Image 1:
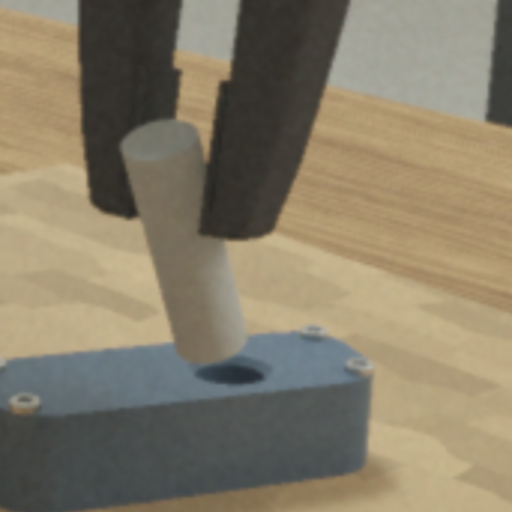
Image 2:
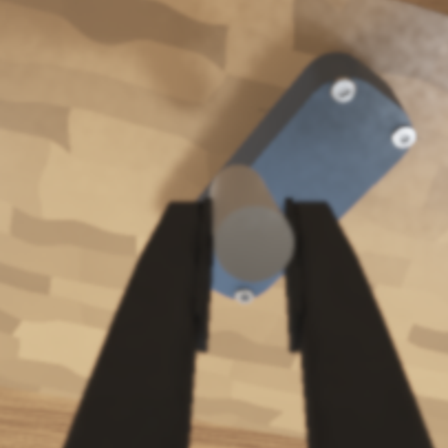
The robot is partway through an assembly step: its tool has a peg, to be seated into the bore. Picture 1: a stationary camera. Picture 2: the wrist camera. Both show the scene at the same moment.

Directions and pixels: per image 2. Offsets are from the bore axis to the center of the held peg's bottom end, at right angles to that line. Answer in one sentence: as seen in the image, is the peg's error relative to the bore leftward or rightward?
Its error is leftward.

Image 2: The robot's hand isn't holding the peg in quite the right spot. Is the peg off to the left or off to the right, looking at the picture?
It's off to the left.

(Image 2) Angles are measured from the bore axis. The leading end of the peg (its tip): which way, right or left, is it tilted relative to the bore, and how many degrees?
Left, 5°

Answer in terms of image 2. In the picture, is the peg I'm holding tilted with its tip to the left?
Yes

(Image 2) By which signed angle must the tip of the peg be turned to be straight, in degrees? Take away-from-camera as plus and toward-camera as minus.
-20°

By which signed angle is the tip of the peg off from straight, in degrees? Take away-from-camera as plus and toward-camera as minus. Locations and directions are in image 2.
+20°

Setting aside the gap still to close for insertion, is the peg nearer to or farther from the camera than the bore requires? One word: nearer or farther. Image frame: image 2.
nearer
